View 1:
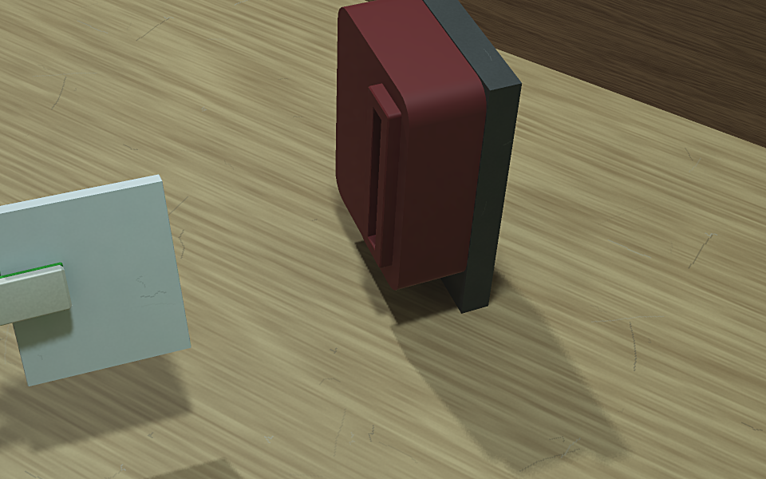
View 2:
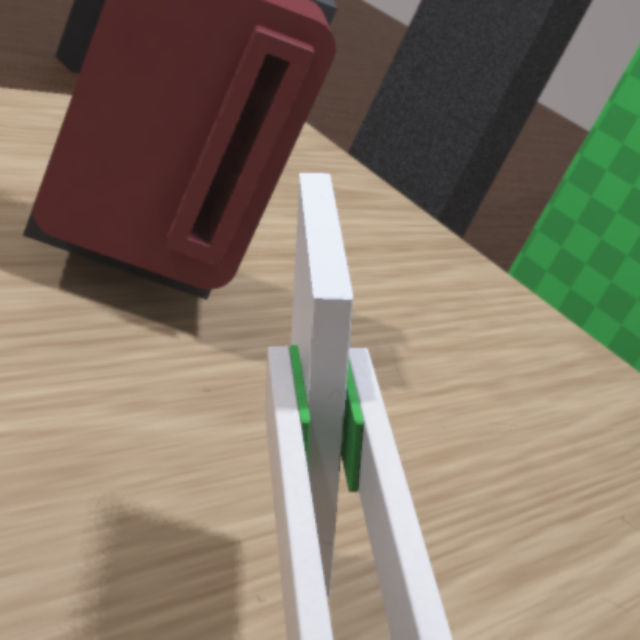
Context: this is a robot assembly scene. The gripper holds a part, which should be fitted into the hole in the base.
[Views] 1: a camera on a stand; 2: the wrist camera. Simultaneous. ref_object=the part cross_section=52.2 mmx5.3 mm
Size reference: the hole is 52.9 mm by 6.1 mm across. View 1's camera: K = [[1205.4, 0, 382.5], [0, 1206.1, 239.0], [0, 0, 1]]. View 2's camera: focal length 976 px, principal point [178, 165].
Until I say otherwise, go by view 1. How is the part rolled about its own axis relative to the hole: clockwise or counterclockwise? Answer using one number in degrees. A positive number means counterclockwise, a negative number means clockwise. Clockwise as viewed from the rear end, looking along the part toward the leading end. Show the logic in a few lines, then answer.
Across its leading end, its midline runs from [160, 177] to [189, 343]
Matched to the hole, that would run from [167, 195] to [183, 324]
So it's rolled about 21° counterclockwise
Answer: 21

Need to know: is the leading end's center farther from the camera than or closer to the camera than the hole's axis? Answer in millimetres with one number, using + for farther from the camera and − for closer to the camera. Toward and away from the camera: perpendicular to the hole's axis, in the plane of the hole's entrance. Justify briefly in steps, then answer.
View 1: leading end at [175, 263], hole at [374, 181]
View 2: leading end at [307, 301], hole at [237, 153]
Let g be the gap along the axis, d the offset away from view 1's camera, and s the offset downward in view 1
s ≈ 9.1 mm
In view 1 it looks 59.5 mm out along the axis: 0.96 g + 0.3 d = 59.5
In view 2 it looks 11.4 mm across the axis (right is positive): -0.94 d + 0.35 s = 11.4
Solving: g = 64.7 mm, d = -8.7 mm
Answer: -8.7

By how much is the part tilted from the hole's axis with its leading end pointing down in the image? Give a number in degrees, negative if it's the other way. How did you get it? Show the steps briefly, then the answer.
Leading end at [175, 263]
20 mm back along its center line: [104, 278]
If it were straight, that would be at [105, 281]
The difference has a component of 2.3 px up in the image
At about 3.62 px/mm, that's 2.3 / 3.62 = 0.6 mm
Its rear end leans asin(0.6 / 20) = 2° that way, so its leading end points down in the image
Answer: 2

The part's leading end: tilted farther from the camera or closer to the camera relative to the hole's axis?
Closer

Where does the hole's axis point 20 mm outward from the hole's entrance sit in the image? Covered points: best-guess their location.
[311, 196]

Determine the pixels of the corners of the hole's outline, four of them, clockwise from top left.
[373, 107], [381, 120], [374, 249], [367, 236]

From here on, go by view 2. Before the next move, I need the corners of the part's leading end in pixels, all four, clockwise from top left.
[299, 172], [329, 173], [314, 418], [287, 416]

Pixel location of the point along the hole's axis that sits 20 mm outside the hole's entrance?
[239, 185]

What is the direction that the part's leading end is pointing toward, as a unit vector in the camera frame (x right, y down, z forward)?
[0.07, -0.36, 0.93]

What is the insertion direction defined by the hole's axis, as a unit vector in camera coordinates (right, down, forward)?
[0.03, -0.37, 0.93]

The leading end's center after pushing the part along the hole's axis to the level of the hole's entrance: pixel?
[284, 171]

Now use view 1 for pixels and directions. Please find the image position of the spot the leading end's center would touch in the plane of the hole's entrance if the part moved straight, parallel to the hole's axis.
[389, 209]
